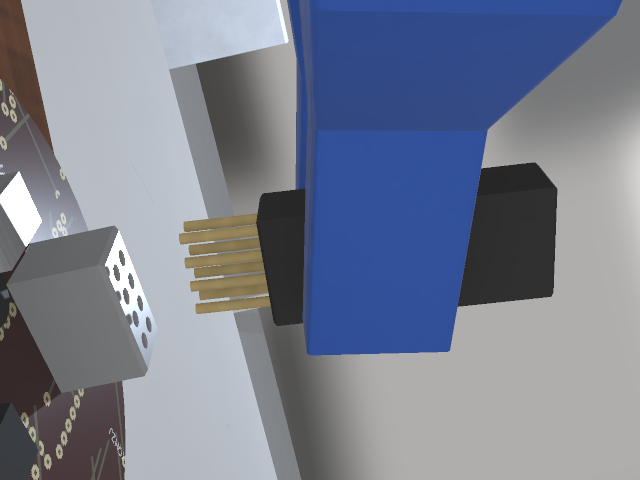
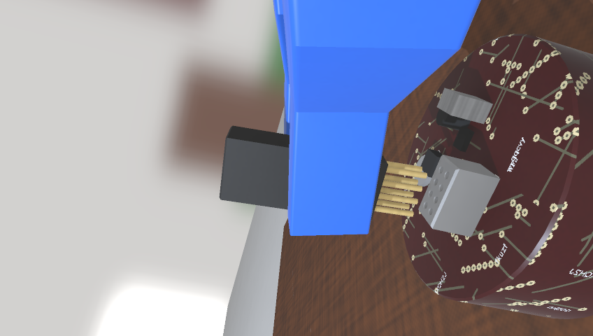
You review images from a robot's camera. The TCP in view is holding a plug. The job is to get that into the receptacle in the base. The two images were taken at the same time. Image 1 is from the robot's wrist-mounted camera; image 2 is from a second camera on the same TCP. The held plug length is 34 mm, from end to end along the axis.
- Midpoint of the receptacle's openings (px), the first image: (133, 299)
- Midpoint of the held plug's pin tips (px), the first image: (190, 268)
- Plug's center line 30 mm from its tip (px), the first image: (505, 233)
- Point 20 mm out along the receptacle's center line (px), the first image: (346, 255)
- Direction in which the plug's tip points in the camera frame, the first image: [-0.99, 0.11, 0.04]
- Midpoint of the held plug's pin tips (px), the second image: (416, 191)
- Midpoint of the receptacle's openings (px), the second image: (435, 190)
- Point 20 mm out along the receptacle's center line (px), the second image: (333, 167)
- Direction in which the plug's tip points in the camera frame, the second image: [0.98, 0.15, 0.09]
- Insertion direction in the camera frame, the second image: [0.96, 0.21, 0.16]
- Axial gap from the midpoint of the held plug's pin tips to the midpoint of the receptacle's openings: 5.1 mm
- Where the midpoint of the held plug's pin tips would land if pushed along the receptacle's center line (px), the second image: (443, 197)
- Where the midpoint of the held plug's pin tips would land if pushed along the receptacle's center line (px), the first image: (138, 279)

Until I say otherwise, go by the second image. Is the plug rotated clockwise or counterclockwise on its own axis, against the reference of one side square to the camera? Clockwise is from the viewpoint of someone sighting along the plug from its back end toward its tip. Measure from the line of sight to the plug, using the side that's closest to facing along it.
Clockwise

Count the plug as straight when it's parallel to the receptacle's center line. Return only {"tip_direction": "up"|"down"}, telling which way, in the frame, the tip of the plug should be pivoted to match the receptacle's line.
{"tip_direction": "down"}

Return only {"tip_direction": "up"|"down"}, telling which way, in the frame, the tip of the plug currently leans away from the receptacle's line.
{"tip_direction": "up"}

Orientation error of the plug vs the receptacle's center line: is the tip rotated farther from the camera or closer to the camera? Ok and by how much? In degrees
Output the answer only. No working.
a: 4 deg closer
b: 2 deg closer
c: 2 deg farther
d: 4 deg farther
a

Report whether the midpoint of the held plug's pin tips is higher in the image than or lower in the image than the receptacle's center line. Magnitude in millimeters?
Lower, 1.0 mm

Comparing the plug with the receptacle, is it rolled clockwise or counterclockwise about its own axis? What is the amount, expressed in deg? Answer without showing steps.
Clockwise, 3 deg

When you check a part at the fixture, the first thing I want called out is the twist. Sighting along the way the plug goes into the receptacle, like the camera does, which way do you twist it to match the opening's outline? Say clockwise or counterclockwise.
counterclockwise

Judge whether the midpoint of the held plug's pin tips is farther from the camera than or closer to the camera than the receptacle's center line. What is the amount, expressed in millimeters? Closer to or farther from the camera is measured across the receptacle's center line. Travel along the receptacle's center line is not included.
Closer, 3.1 mm

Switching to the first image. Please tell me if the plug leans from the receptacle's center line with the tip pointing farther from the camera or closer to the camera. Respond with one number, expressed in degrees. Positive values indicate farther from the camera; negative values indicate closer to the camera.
0

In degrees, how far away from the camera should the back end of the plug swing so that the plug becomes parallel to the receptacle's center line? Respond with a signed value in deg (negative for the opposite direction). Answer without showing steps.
0
